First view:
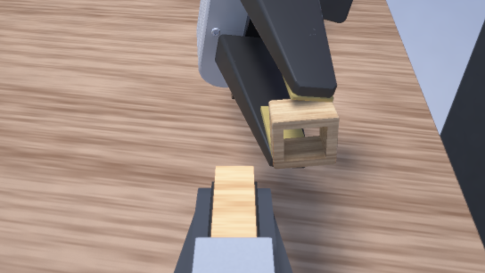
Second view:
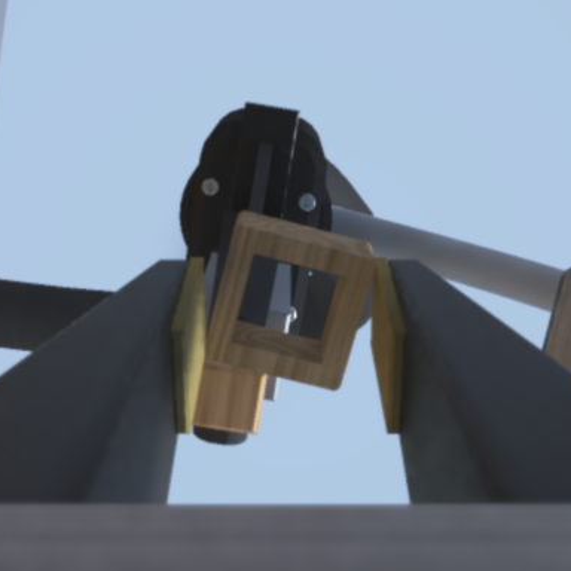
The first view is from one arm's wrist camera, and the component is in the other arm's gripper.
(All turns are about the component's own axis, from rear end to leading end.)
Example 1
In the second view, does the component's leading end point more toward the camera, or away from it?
Away
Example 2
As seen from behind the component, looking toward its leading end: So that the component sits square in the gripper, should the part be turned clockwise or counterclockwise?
Counterclockwise
